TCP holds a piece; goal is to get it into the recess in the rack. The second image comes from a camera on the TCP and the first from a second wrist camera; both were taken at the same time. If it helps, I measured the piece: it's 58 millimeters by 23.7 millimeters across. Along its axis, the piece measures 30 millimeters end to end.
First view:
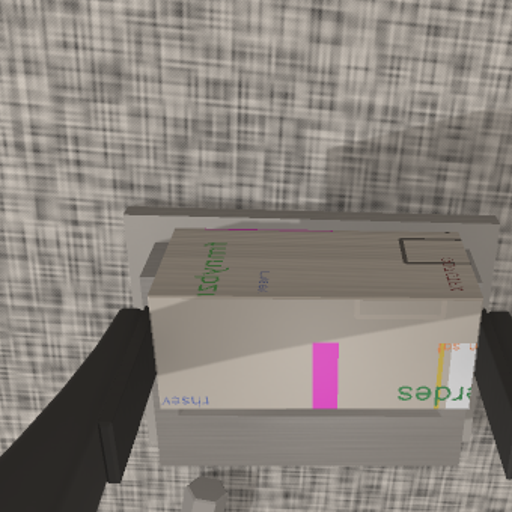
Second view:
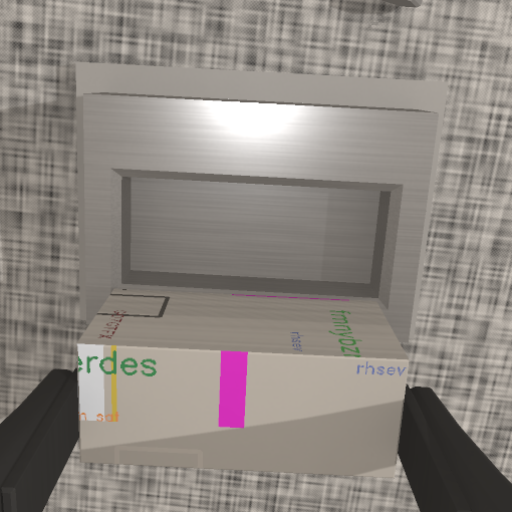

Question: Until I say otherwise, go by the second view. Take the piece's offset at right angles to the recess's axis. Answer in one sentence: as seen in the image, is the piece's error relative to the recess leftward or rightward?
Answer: Its error is leftward.

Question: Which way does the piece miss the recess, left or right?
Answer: left

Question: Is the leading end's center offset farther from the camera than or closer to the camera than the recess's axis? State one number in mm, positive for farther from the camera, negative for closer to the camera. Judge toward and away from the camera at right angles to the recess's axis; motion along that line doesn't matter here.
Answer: 23

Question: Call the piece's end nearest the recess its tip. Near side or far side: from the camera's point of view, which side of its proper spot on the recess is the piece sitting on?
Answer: Far side

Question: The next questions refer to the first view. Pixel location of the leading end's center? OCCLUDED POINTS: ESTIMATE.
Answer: [318, 281]

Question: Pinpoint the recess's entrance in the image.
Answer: [312, 365]

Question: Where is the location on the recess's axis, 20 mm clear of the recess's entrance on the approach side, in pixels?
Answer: [311, 417]

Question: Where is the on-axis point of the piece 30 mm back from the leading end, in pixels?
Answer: [317, 355]

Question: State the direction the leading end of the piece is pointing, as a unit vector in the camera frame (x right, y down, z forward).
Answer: [-0.06, -0.50, 0.86]

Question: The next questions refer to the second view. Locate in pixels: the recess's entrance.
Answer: [252, 241]

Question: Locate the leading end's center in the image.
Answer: [242, 343]

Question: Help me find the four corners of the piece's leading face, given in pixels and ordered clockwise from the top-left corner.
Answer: [114, 288], [376, 300], [365, 397], [115, 385]

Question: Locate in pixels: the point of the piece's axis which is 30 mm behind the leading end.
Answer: [239, 413]

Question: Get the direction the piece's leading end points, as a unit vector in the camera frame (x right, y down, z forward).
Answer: [0.02, -0.26, 0.97]

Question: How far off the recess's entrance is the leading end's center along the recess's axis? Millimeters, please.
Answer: 3 mm

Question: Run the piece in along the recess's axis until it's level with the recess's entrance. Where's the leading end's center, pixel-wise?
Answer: [242, 338]

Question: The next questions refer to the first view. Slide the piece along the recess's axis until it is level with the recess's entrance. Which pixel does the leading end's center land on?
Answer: [318, 275]

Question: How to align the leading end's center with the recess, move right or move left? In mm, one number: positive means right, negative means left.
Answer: -1

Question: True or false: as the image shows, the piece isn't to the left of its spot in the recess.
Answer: True
